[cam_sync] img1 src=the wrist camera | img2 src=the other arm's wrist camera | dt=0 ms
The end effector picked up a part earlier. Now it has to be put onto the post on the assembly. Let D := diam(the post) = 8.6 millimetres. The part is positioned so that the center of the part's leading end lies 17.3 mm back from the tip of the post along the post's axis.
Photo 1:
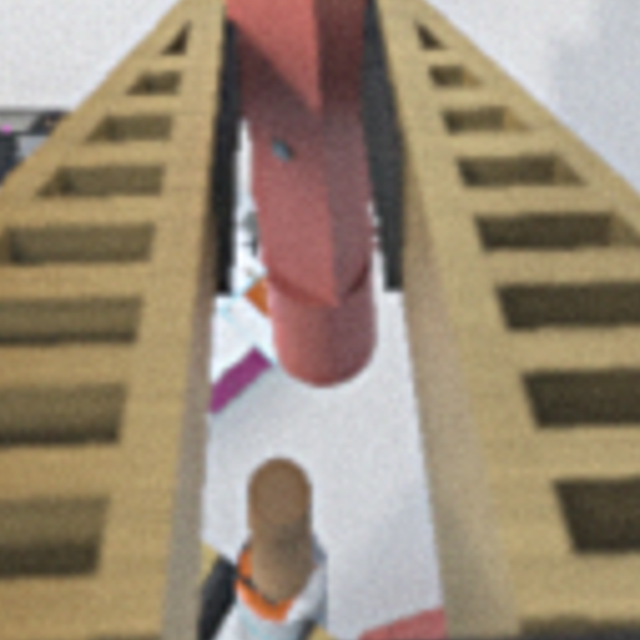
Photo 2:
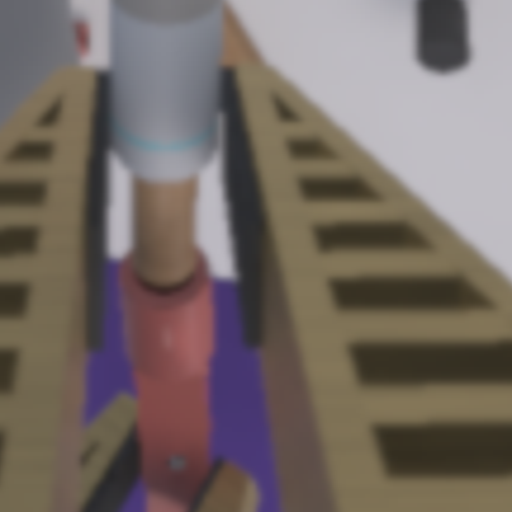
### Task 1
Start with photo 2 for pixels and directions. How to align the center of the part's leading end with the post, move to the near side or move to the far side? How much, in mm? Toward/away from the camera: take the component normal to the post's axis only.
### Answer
12.0 mm to the near side

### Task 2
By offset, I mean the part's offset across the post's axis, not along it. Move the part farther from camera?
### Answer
No

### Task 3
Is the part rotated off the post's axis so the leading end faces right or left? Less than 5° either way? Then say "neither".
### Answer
neither

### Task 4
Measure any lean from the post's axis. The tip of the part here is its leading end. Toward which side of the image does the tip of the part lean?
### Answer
Left

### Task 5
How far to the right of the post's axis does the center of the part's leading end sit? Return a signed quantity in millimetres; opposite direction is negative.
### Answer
0.1

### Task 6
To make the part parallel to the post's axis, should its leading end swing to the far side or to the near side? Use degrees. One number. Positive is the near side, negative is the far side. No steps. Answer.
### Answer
1

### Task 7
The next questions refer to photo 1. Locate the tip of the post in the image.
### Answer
[278, 490]

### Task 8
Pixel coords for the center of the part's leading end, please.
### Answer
[325, 338]

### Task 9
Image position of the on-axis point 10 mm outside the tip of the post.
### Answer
[277, 449]

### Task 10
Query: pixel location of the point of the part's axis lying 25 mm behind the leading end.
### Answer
[314, 212]

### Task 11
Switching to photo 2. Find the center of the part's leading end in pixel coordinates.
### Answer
[164, 269]

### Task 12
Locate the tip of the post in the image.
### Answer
[163, 257]

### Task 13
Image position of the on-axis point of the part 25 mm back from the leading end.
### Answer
[171, 375]

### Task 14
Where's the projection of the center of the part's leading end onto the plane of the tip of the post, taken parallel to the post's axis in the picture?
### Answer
[165, 187]

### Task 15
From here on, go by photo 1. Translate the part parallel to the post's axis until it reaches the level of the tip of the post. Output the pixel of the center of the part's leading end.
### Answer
[325, 411]

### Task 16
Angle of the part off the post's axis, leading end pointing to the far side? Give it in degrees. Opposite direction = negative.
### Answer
-1
